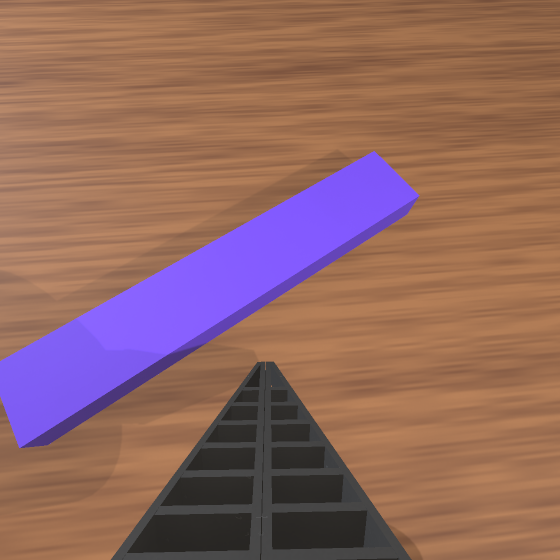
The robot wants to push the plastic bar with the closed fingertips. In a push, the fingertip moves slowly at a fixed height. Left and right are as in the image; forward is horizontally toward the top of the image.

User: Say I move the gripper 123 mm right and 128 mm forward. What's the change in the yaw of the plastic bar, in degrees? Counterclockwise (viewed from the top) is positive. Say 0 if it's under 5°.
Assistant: 0
